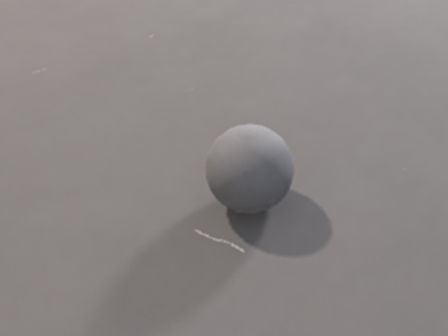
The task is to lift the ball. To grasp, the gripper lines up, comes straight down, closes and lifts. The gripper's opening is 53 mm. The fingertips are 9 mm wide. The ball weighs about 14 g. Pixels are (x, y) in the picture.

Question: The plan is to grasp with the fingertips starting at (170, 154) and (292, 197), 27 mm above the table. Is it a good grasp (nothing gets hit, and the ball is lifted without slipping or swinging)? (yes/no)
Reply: no
